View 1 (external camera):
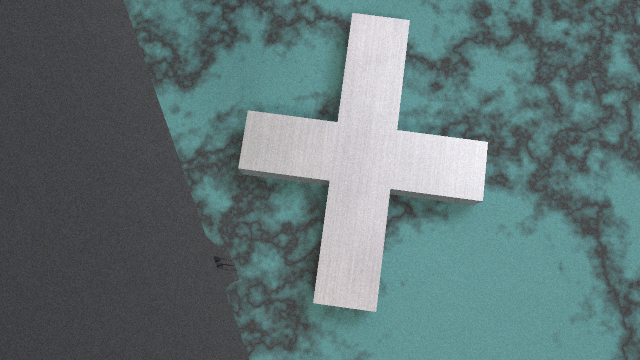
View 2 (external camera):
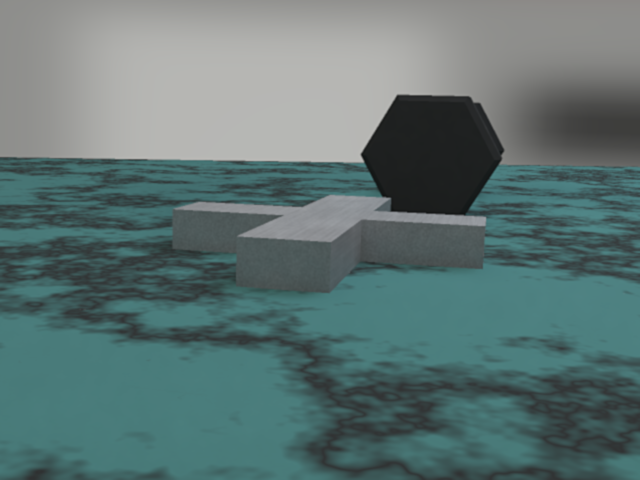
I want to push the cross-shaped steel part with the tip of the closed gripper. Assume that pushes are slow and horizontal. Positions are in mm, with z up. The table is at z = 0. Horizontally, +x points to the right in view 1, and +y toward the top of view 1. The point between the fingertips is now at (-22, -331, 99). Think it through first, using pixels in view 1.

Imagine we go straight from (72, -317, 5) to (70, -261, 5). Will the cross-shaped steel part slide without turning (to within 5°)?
Center of mass: (362, 158)
Path: (468, 241) to (458, 123)
Looking along the push, its line passes 46 mm right of the center of mass.
Pushing on the right turns it counterclockwise.
Answer: No
